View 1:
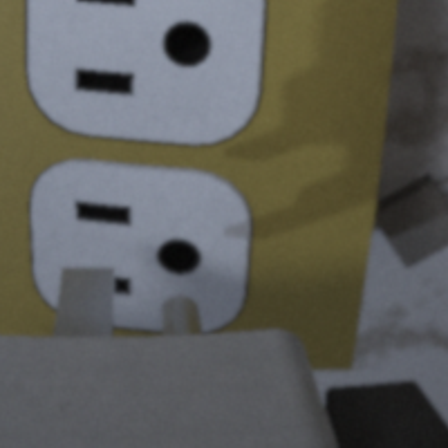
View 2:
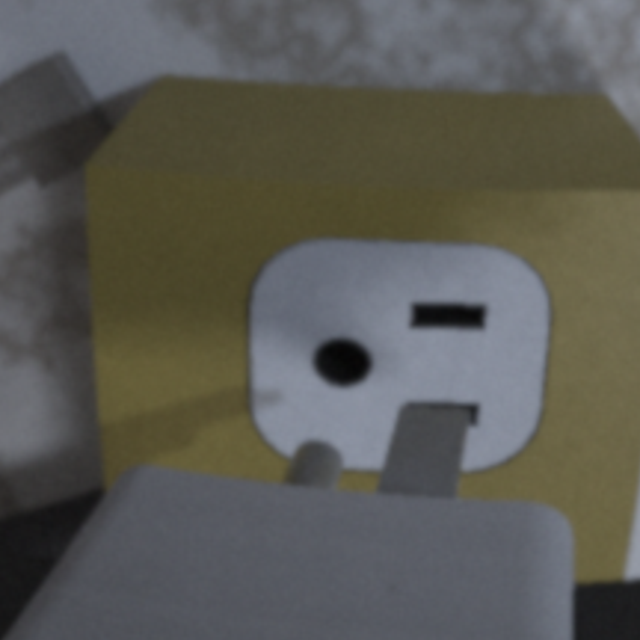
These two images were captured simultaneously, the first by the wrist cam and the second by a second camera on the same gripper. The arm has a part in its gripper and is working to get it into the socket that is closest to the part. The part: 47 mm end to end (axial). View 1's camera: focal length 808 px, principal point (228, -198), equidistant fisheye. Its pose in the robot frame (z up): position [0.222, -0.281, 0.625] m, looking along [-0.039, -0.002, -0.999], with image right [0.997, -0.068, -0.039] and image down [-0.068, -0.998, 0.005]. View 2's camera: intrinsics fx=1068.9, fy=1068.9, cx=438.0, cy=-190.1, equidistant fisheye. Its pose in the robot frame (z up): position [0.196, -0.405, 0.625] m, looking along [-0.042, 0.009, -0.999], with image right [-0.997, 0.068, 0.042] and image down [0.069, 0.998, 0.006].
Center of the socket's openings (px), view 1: (138, 253)
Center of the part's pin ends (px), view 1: (132, 309)
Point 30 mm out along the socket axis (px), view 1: (102, 383)
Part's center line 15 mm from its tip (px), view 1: (134, 384)
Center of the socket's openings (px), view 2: (397, 365)
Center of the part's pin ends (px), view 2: (381, 462)
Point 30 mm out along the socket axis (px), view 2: (400, 535)
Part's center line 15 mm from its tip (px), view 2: (352, 558)
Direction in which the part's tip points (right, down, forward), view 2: [0.11, 0.00, 0.99]
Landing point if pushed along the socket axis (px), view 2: (382, 377)
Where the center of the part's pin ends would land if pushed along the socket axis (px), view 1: (149, 245)

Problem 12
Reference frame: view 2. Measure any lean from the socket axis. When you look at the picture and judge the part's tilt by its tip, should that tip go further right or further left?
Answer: The tip should go further left.

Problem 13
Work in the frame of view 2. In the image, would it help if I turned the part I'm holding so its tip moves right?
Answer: No

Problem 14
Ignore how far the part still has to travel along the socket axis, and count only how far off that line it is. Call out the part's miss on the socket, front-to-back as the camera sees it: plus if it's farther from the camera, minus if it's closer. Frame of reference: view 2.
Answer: +2 mm

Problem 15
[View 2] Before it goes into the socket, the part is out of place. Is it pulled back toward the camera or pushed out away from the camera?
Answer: Pushed out

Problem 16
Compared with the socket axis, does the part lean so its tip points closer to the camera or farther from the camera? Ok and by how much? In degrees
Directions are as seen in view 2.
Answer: 0°

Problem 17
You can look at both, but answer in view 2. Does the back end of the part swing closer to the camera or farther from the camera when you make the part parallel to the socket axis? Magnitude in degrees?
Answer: 0°

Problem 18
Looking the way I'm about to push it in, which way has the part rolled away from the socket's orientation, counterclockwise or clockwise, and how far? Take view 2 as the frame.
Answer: Counterclockwise, 3°.

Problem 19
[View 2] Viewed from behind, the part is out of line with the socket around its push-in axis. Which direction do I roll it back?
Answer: Clockwise

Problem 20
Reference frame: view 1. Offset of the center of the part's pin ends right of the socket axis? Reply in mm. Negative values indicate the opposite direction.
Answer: 1

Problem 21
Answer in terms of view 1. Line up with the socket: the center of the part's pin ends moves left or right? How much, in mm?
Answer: 1 mm left
